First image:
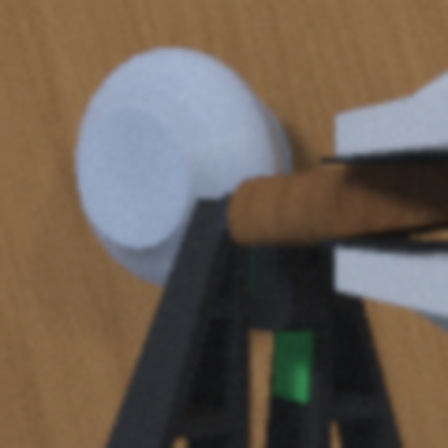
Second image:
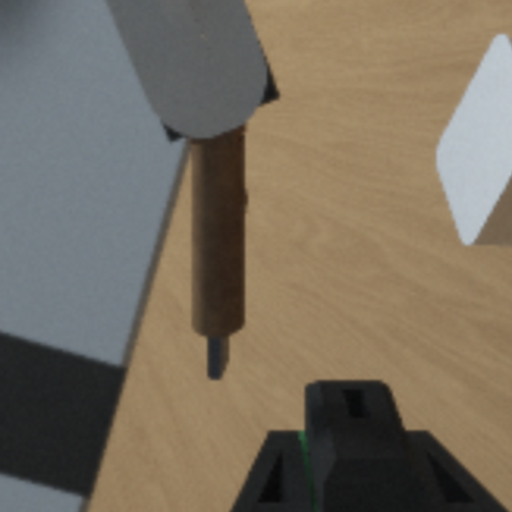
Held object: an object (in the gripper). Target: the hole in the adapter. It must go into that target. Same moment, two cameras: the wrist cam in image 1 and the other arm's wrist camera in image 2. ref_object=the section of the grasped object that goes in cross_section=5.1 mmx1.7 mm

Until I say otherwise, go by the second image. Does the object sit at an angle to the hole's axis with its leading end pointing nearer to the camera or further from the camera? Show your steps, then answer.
If it were straight, the object would be seen about 63° from end-on
It's seen about 66° from end-on
Its tail end leans 66 - 63 = 3° further from the camera, so its leading end points nearer to the camera
Final answer: nearer
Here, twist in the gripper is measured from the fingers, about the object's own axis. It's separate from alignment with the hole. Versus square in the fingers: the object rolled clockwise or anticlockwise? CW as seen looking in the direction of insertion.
clockwise
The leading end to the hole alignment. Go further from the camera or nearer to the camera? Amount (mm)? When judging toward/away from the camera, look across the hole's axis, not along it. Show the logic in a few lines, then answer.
The second image: leading end at [218, 370], hole at [356, 402]
The first image: leading end at [224, 213], hole at [313, 244]
Let g be the gap along the axis, d the offset away from the second image's camera, and s the offset to the right in the second image
s ≈ -16.0 mm
In the second image it looks 2.1 mm out along the axis: 0.89 g + 0.46 d + 0.03 s = 2.1
In the first image it looks -3.6 mm across the axis (down is positive): -1.0 d + 0.04 s = -3.6
Solving: g = 1.4 mm, d = 3.0 mm
Final answer: nearer, 3.0 mm
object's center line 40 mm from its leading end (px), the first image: [433, 198]
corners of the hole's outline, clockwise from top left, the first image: [306, 223], [320, 223], [320, 265], [306, 265]
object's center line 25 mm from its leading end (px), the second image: [218, 152]
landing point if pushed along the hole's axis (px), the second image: [218, 382]
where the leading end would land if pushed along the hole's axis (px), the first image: [218, 213]
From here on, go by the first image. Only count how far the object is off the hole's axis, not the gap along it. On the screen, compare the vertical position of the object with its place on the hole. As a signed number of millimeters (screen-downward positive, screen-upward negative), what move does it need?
+3.9 mm
